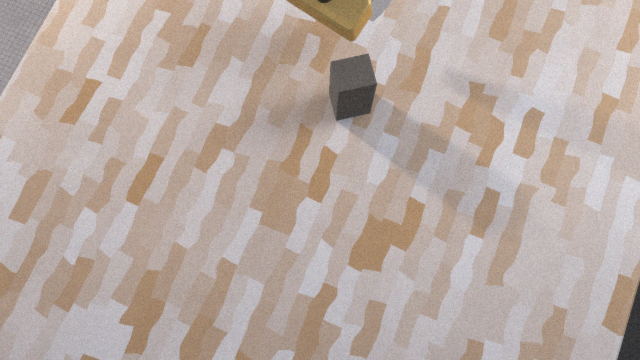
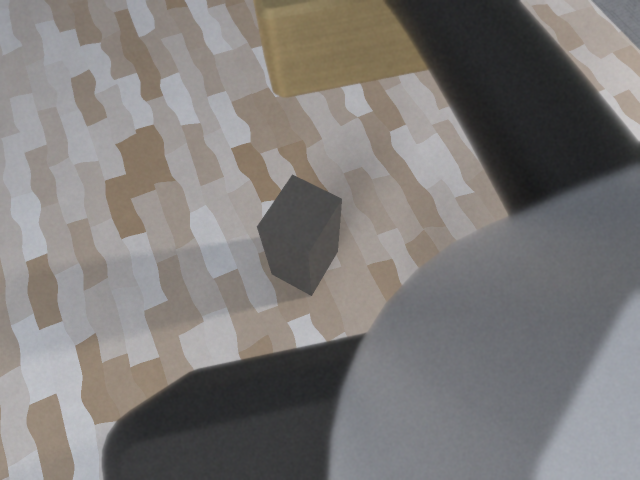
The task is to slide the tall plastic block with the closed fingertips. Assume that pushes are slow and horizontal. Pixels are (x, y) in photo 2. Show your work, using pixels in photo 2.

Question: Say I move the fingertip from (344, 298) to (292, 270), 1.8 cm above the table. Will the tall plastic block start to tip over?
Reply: Center of mass: (302, 240)
The push is 1.8 cm up, and the edge of the base is 1.5 cm past the center of mass.
Tipping takes table friction over about 0.8, and most tables have less.
Answer: No.
